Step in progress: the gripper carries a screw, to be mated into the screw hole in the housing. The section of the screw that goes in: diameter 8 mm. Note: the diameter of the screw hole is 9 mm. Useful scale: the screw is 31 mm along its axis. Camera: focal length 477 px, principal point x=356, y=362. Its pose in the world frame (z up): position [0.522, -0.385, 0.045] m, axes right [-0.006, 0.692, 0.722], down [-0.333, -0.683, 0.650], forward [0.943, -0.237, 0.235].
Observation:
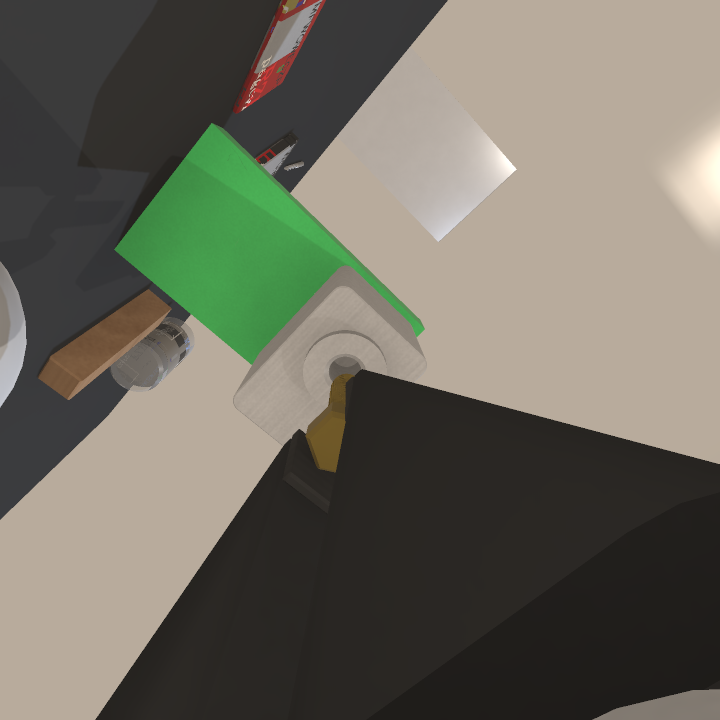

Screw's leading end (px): x=346, y=387
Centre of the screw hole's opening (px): x=345, y=373
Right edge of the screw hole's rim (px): x=361, y=374
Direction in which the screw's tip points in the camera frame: [0.01, -0.31, 0.95]
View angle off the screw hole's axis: 21°
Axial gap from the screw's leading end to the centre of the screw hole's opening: 11.0 mm
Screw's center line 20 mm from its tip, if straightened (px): x=345, y=425
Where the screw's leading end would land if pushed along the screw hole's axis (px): x=347, y=372
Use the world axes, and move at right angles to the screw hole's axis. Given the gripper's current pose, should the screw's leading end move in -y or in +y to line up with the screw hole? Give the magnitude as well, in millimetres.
-y, 0.8 mm
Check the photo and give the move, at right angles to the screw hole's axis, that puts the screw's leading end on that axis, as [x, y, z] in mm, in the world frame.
[0.0, -0.8, -0.1]
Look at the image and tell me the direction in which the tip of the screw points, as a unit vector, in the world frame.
[1.00, -0.01, 0.03]
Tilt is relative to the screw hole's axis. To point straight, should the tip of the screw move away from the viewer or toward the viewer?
toward
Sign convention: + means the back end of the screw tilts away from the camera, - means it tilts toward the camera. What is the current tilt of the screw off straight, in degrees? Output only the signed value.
-2
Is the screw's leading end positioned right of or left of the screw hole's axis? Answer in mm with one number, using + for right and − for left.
0.6
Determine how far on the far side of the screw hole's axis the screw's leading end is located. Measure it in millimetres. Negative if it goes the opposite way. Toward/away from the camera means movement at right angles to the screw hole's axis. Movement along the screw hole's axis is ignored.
-0.5
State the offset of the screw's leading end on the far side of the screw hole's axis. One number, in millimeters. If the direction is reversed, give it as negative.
-0.5
